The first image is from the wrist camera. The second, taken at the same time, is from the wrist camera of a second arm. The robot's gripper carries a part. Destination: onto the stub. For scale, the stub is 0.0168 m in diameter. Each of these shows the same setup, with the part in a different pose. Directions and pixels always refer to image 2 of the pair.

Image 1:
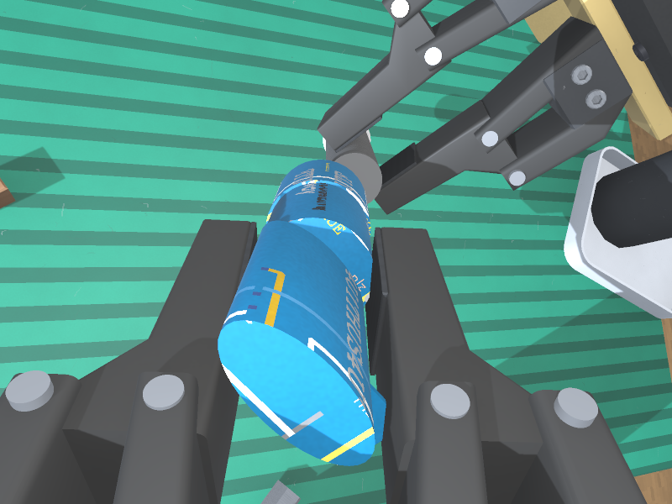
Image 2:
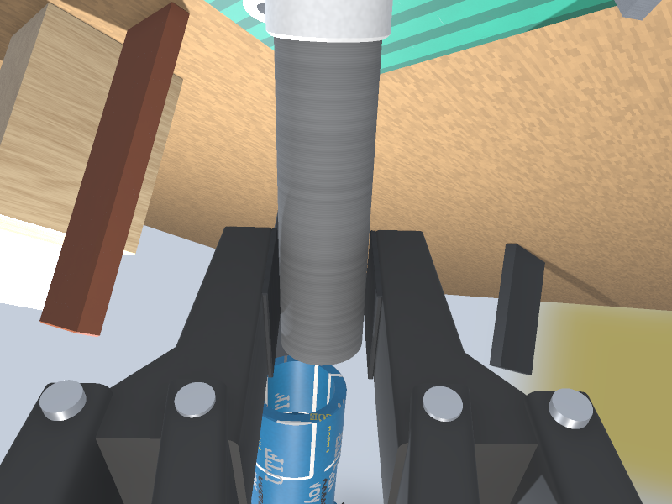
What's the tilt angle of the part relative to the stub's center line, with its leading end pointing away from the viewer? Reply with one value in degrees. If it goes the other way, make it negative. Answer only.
0
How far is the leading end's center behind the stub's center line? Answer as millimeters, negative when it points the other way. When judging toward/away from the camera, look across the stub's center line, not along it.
7.9
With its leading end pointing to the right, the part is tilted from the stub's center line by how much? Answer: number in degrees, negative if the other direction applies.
2
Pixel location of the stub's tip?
(321, 338)

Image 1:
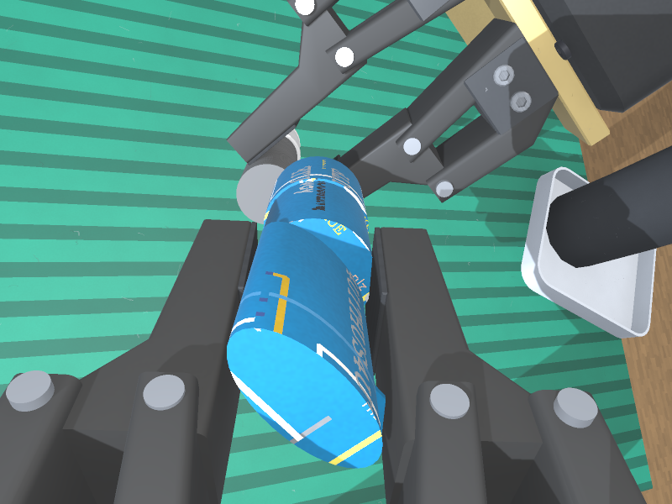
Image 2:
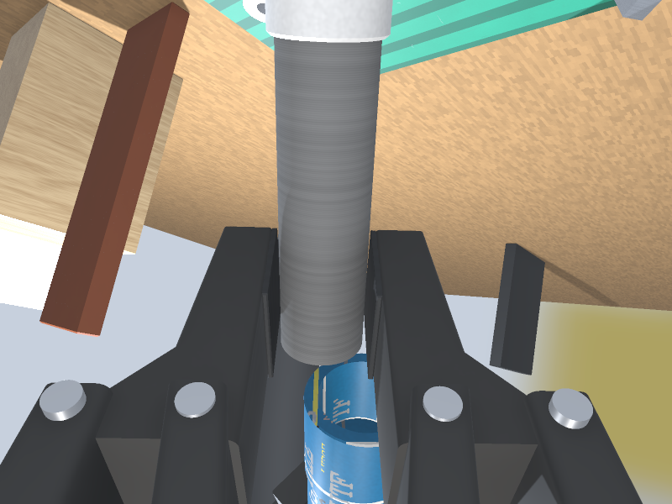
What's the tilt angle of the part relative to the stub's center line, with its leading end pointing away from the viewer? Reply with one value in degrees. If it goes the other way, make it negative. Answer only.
-5
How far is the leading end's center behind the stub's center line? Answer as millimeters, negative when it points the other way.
-9.5
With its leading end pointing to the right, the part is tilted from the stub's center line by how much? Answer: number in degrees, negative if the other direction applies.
0
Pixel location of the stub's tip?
(321, 338)

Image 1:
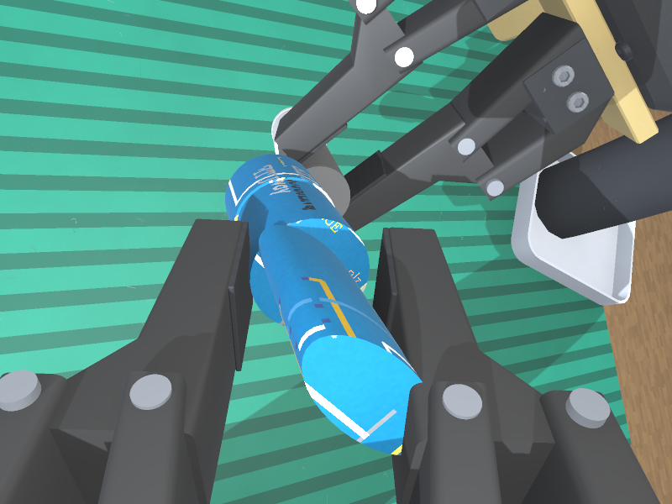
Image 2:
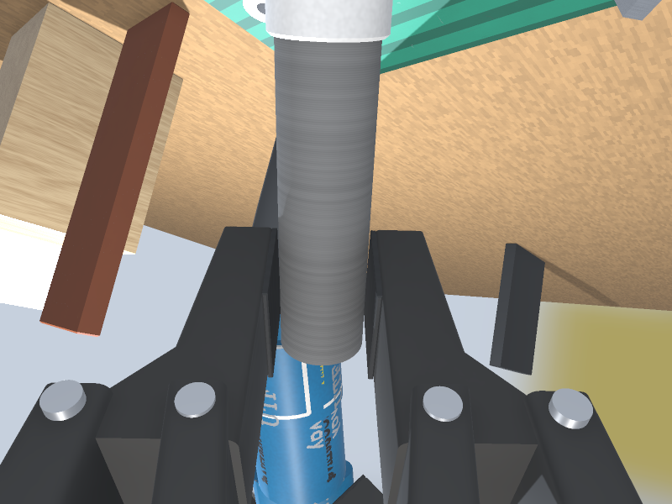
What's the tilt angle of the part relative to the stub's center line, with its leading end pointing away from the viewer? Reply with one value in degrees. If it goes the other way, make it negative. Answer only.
6
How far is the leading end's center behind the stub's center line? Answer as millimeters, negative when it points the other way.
9.7
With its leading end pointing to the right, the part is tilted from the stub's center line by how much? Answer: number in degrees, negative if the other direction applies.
-5
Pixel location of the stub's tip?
(321, 338)

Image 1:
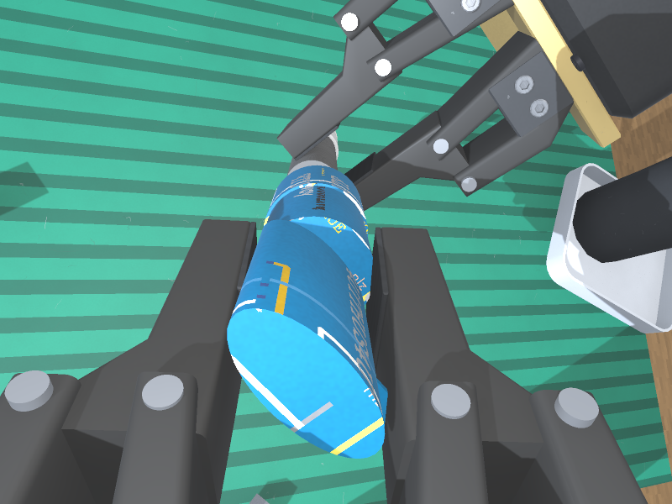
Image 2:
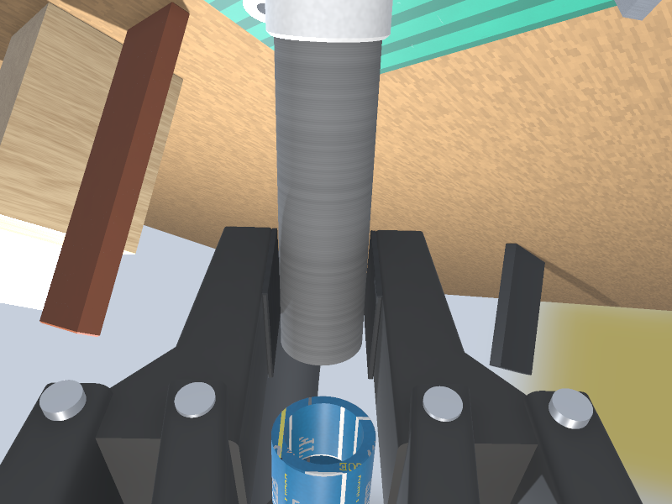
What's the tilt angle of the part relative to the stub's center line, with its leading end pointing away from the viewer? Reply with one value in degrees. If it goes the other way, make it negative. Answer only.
1
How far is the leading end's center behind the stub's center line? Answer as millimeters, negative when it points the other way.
-1.6
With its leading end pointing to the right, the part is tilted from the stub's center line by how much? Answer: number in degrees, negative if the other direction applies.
1
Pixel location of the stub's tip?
(321, 338)

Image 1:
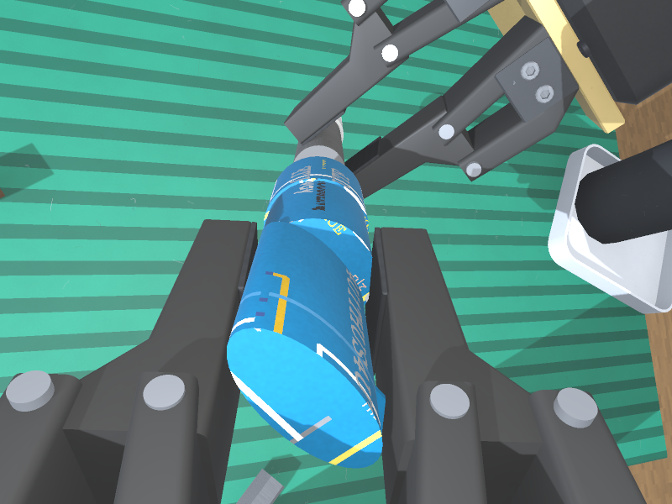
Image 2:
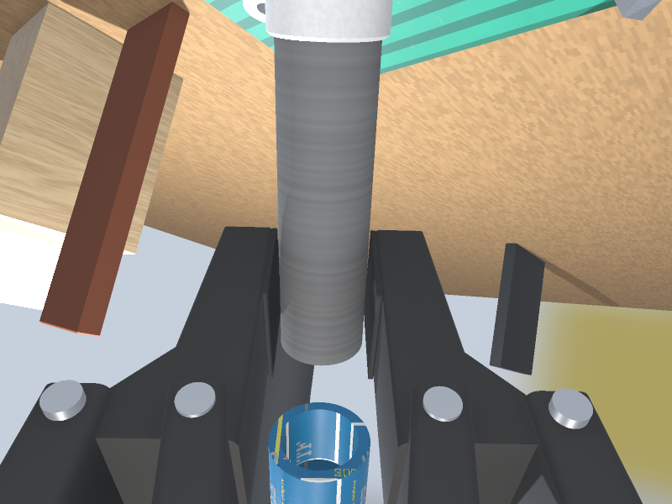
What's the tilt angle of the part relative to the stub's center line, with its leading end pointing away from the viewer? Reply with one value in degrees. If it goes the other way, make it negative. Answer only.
0
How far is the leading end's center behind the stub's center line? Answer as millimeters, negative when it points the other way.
0.0
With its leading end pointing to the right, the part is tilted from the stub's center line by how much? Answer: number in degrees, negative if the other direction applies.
0
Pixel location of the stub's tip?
(321, 338)

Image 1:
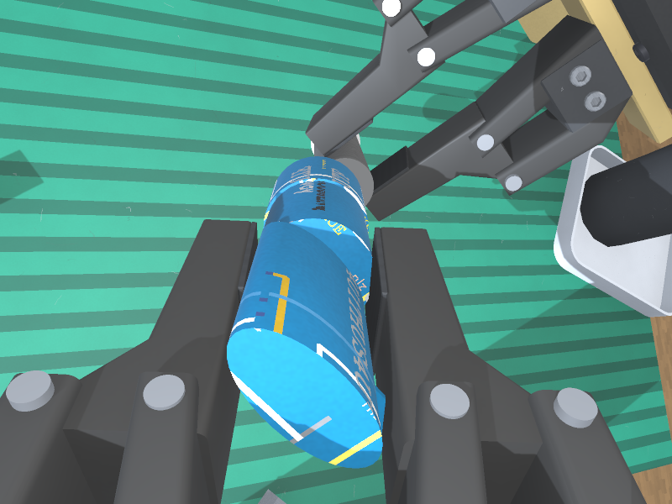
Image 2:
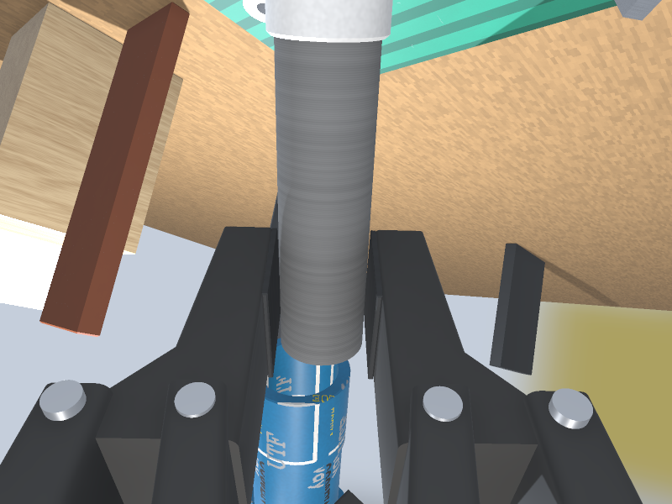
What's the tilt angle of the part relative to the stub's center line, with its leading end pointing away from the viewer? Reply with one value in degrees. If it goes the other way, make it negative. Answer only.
-1
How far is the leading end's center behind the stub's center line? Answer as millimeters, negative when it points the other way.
6.1
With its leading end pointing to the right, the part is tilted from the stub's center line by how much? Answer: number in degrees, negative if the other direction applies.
1
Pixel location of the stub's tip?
(321, 338)
